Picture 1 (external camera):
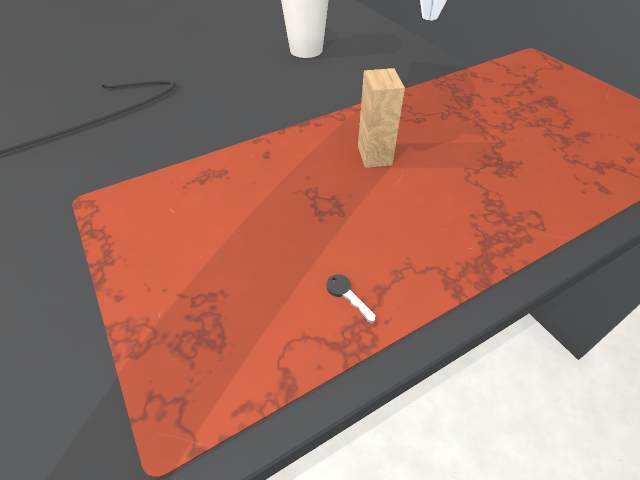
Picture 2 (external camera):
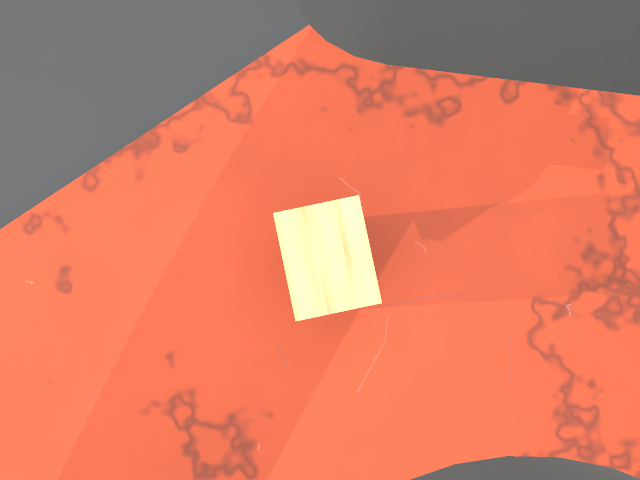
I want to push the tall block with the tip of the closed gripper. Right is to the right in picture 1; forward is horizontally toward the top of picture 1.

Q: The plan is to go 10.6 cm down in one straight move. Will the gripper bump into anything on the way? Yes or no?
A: No
